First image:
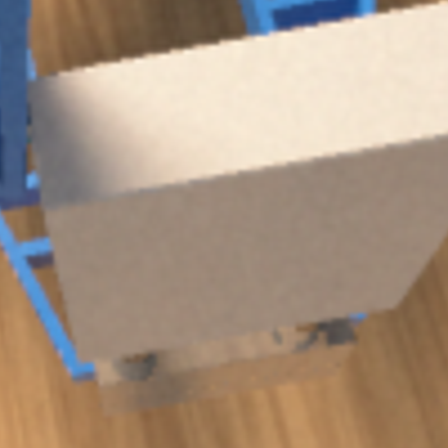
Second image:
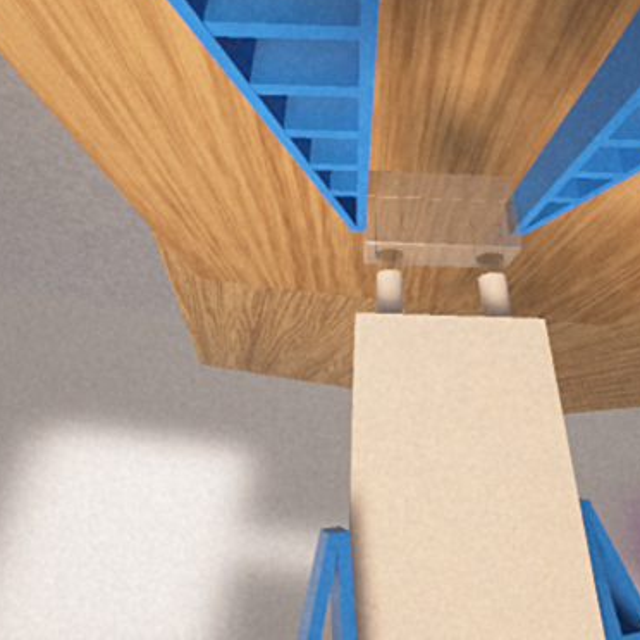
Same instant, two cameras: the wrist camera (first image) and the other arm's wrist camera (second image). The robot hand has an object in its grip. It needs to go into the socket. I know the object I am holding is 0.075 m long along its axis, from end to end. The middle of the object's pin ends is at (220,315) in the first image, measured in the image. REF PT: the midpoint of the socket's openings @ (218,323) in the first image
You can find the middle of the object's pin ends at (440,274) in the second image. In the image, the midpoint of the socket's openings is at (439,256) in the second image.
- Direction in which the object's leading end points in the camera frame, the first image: [0.08, 0.39, 0.92]
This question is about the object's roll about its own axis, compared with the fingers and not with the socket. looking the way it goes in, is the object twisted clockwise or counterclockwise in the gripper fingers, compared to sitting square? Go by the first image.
counterclockwise
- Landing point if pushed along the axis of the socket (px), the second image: (439,257)
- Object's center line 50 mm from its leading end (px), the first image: (244,196)
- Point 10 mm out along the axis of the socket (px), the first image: (221,305)
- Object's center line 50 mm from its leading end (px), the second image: (456,485)
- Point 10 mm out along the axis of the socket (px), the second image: (442,290)
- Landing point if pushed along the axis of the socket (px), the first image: (218,324)
